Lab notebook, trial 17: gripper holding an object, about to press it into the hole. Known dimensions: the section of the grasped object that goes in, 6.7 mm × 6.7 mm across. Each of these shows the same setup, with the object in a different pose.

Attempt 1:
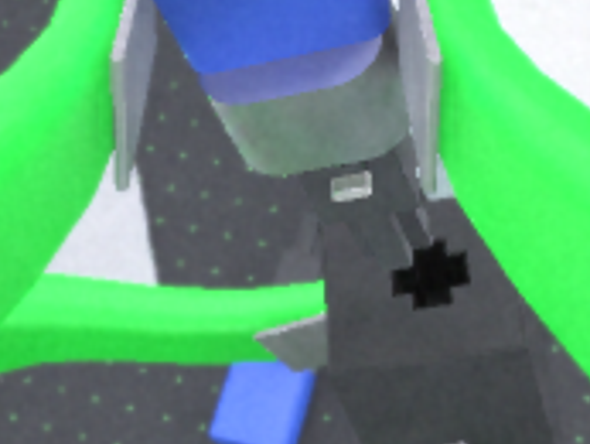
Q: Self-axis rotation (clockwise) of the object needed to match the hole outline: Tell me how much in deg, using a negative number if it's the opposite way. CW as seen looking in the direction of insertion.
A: -1.6
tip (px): (397, 240)
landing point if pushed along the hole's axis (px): (418, 299)
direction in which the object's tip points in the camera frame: [0.33, 0.64, 0.70]

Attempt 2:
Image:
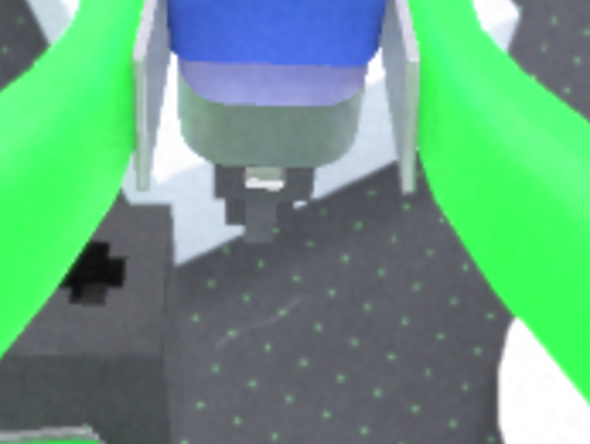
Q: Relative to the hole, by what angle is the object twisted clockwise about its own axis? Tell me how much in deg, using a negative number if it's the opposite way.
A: 0.0
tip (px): (259, 213)
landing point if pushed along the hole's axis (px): (257, 304)
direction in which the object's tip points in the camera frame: [-0.03, 0.57, 0.82]

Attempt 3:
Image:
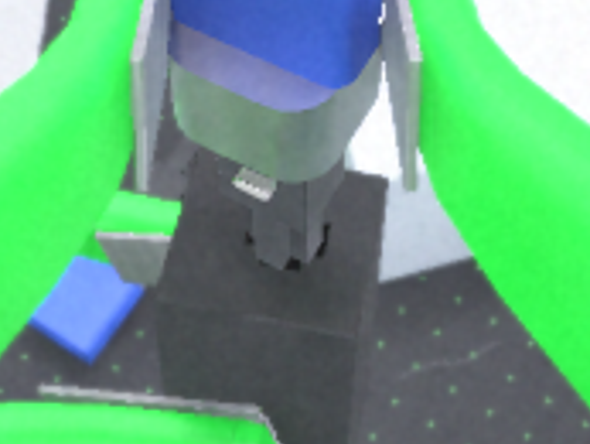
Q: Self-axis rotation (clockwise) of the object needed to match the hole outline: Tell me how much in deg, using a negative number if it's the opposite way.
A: -17.9
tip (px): (285, 239)
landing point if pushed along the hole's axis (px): (285, 245)
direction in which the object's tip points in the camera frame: [0.04, 0.65, 0.76]

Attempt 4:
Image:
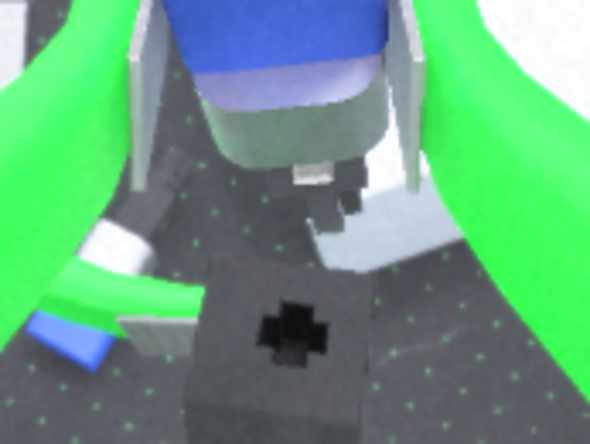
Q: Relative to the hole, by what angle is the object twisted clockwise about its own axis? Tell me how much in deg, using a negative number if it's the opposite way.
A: -10.2
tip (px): (328, 204)
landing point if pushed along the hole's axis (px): (323, 332)
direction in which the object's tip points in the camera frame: [0.15, 0.55, 0.82]

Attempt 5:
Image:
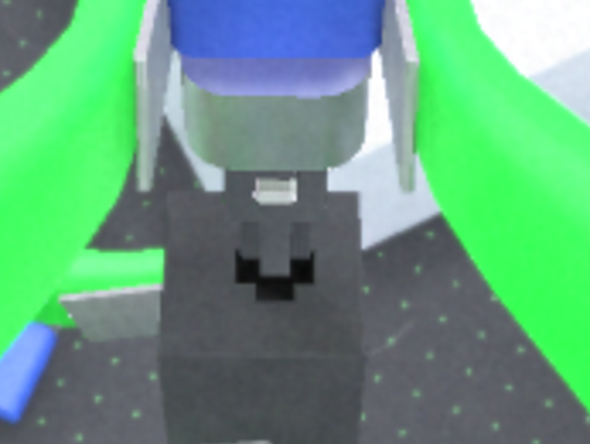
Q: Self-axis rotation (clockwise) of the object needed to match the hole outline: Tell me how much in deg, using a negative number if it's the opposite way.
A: 0.0
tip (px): (275, 246)
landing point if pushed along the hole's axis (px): (275, 265)
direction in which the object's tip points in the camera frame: [0.01, 0.66, 0.75]

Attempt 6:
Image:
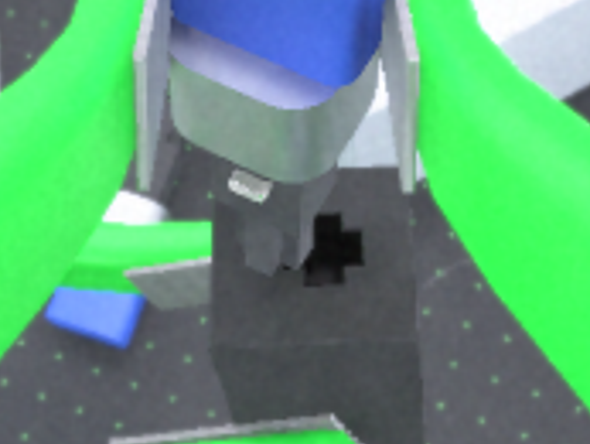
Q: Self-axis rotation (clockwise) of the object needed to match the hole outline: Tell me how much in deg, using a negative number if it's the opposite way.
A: -28.7
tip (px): (274, 246)
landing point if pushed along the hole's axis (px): (276, 255)
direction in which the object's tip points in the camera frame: [0.01, 0.66, 0.75]

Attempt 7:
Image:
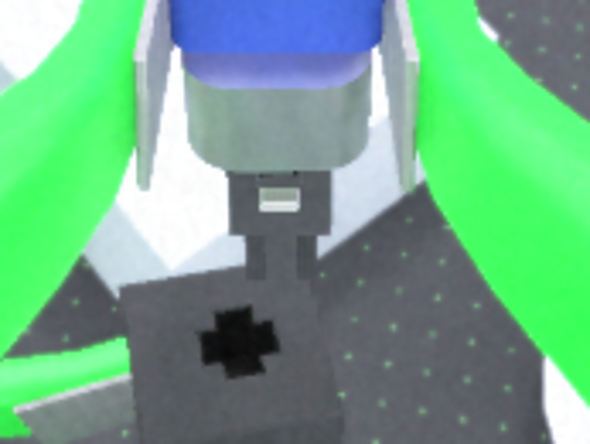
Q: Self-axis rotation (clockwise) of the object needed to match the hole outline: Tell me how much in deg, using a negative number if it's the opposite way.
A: -11.4
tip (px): (281, 267)
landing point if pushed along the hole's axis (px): (281, 329)
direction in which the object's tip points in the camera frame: [0.02, 0.72, 0.69]
